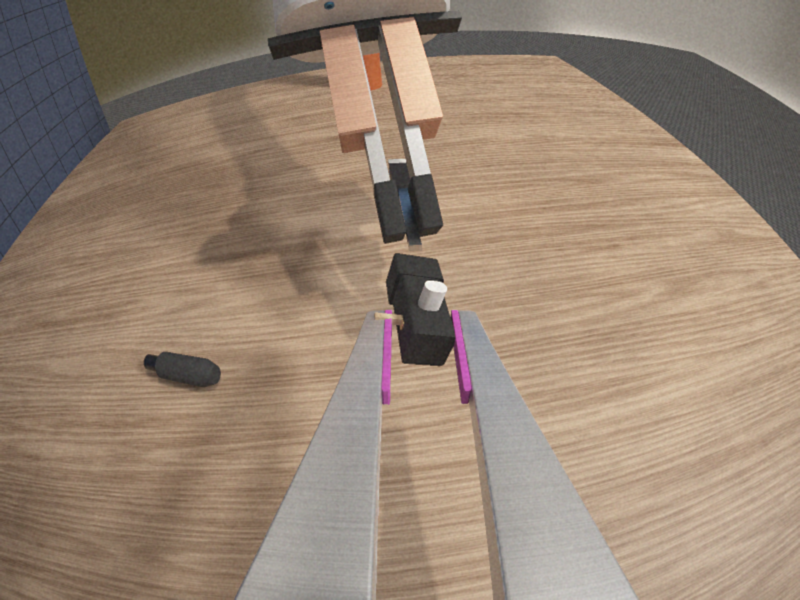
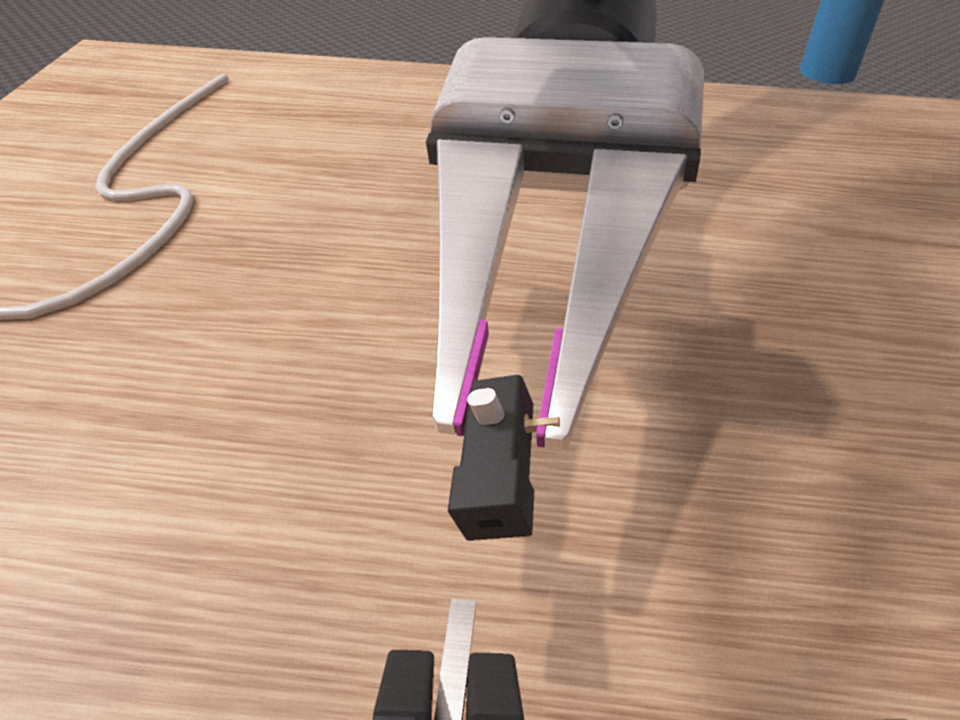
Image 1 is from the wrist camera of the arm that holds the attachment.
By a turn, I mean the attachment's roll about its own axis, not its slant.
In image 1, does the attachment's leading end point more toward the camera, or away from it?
away

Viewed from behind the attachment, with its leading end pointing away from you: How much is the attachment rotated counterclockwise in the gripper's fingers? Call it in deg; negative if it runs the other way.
-15
